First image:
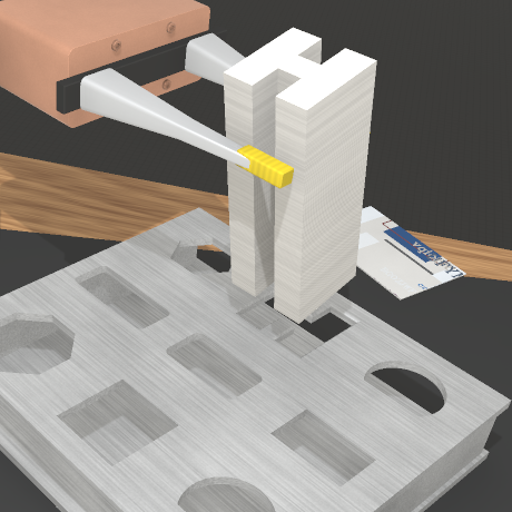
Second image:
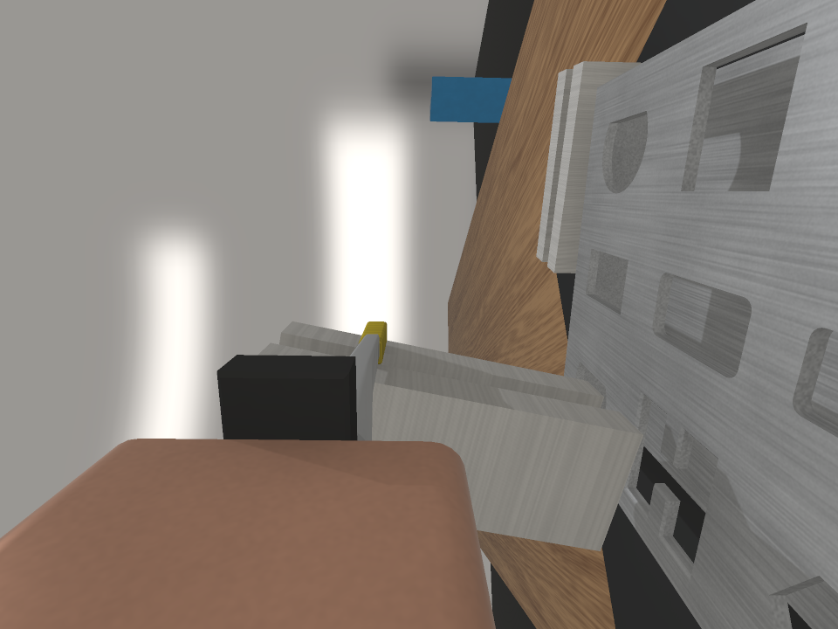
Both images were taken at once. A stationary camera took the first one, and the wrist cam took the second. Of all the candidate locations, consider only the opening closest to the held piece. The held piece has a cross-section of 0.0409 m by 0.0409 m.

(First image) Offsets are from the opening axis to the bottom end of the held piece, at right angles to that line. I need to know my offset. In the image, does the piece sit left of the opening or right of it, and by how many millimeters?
Left of it, 4.8 mm
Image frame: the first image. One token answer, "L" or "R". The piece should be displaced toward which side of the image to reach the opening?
R
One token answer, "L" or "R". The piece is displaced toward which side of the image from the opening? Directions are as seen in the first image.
L
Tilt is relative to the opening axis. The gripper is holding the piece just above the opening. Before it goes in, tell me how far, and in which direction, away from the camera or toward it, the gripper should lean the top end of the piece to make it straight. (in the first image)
10 degrees, away from the camera
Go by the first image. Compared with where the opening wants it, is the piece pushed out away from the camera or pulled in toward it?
Pulled in
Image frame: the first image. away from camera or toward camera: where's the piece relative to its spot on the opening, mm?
toward camera, 6.1 mm
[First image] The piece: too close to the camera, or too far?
Too close
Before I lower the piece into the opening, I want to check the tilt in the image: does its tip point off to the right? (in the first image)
Yes
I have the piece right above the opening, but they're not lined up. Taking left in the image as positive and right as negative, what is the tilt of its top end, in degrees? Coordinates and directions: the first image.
6°
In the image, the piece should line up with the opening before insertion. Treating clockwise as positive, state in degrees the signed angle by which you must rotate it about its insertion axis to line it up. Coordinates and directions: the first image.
+2°
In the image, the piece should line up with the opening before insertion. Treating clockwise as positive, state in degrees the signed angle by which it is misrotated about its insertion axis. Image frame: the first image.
-2°
